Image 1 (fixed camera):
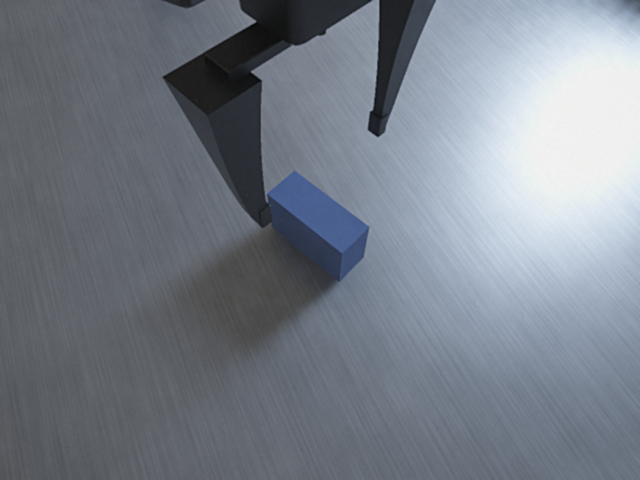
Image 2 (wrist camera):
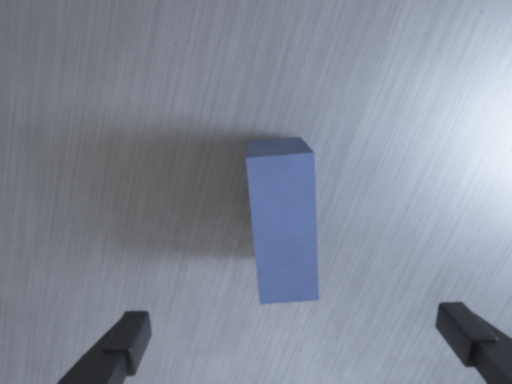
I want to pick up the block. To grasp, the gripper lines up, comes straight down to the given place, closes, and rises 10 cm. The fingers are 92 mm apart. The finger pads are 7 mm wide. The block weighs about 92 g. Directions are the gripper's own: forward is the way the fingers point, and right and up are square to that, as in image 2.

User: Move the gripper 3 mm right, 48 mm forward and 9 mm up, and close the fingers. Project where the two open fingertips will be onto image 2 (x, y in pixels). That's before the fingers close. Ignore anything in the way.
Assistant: [187, 234] and [390, 228]

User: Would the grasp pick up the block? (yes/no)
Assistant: no
